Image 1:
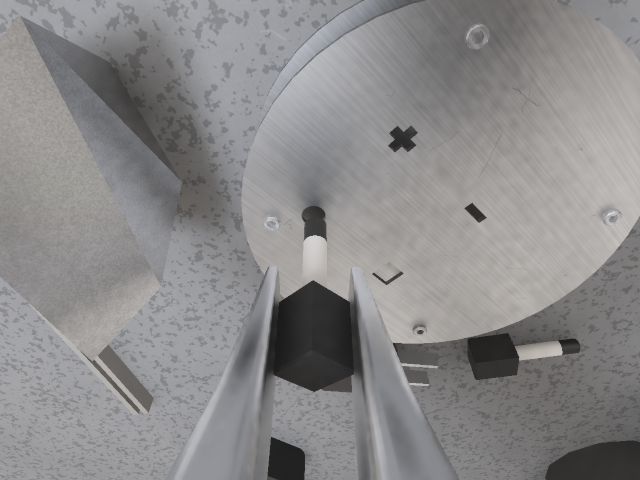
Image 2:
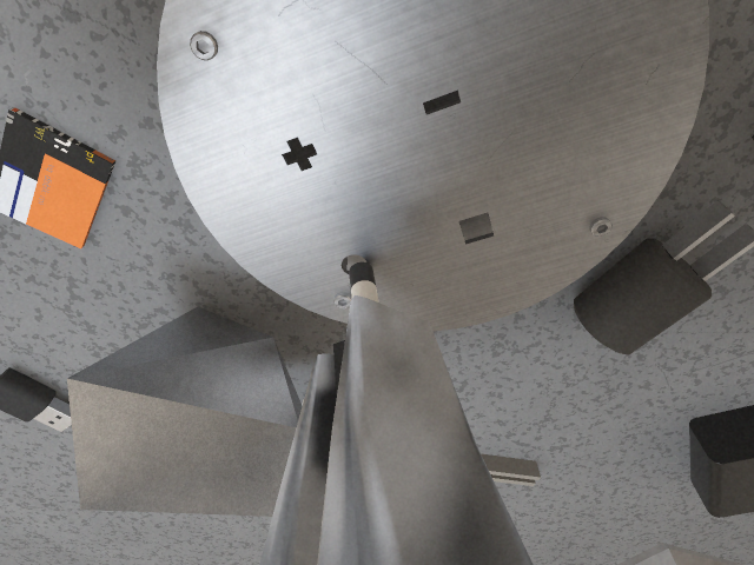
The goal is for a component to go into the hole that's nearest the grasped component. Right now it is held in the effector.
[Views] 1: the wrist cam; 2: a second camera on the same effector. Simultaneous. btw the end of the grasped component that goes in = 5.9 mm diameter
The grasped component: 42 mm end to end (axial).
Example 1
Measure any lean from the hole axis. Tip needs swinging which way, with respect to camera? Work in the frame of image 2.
Away from the camera.
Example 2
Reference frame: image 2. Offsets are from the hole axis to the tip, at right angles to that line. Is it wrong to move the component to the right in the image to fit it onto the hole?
Yes
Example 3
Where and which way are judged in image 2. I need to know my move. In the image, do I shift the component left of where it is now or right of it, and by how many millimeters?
Left of it, 1.6 mm
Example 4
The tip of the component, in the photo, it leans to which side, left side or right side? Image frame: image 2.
left
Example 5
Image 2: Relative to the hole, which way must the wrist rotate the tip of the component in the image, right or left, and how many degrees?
Right, 7 degrees
